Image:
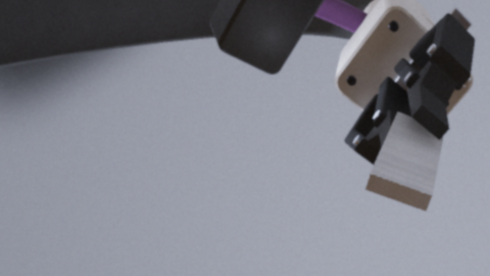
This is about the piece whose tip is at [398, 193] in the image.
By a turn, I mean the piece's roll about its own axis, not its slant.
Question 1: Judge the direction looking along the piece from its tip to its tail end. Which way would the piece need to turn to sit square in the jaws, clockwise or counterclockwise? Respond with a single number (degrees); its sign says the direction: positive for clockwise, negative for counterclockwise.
21

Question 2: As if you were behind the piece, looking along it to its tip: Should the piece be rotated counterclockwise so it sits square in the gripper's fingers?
yes

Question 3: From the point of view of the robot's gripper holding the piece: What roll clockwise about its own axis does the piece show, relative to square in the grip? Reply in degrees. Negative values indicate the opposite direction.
21

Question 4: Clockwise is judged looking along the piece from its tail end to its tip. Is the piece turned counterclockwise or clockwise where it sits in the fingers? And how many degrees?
21° clockwise
